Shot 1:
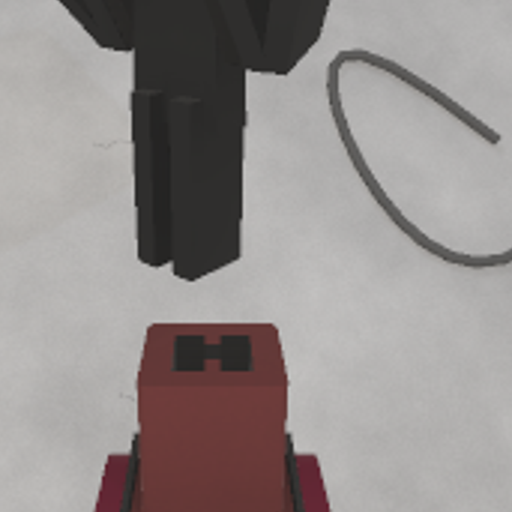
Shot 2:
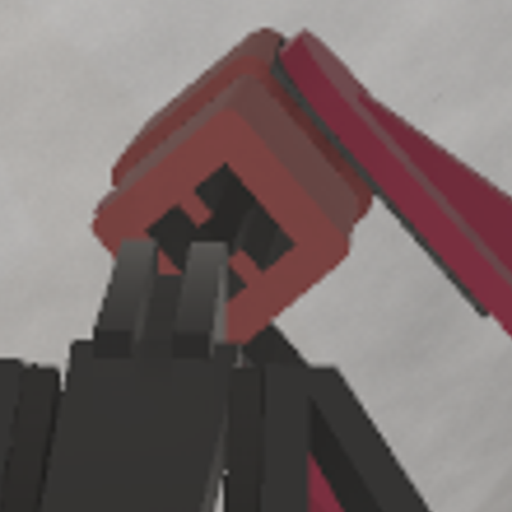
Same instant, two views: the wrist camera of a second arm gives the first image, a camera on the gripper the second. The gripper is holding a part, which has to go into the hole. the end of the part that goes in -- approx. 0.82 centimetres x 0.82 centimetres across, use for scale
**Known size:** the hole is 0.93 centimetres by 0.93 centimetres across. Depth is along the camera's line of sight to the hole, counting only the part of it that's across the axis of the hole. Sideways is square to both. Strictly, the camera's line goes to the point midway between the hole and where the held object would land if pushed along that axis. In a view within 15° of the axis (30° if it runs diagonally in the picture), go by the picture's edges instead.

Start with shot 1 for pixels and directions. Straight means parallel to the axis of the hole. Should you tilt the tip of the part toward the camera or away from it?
toward
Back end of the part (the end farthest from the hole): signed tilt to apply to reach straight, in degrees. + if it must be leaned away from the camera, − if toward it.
5°
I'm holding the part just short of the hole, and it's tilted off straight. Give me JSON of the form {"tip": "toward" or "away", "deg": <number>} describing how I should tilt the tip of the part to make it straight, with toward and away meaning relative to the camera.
{"tip": "toward", "deg": 5}
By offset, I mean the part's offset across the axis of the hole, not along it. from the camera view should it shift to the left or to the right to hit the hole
to the right
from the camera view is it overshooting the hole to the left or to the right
to the left
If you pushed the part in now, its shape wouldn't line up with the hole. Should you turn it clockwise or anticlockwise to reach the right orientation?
Turn it anticlockwise.
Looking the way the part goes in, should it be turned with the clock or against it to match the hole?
Against it
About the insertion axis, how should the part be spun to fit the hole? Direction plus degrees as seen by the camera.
CCW 42°
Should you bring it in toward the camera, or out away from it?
In toward the camera
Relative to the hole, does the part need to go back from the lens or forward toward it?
Forward toward the lens, 0.7 mm.
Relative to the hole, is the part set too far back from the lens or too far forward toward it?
Too far back from the lens, 0.7 mm.
